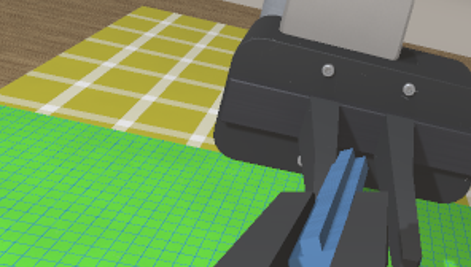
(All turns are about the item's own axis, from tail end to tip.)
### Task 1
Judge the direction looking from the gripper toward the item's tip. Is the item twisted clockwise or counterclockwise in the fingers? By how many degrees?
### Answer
Counterclockwise, 13°
